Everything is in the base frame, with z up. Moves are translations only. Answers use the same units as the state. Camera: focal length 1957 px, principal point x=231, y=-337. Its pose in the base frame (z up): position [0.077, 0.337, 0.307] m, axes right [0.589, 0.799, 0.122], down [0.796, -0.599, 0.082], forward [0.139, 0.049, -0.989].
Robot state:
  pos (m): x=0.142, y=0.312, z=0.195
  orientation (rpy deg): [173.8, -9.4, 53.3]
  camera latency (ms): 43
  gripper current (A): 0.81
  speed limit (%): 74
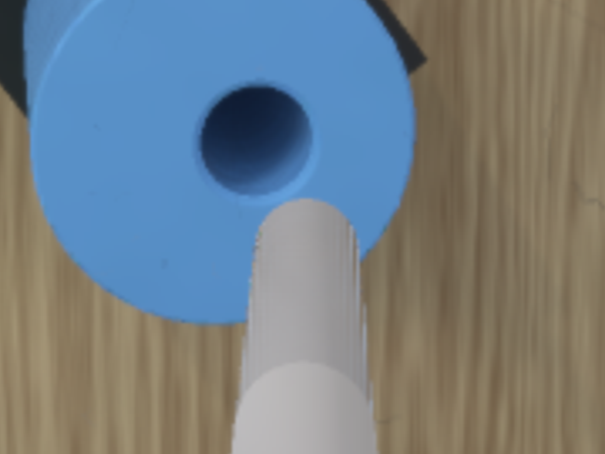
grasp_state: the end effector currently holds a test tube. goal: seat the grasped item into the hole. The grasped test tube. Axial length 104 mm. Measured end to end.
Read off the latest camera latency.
43 ms
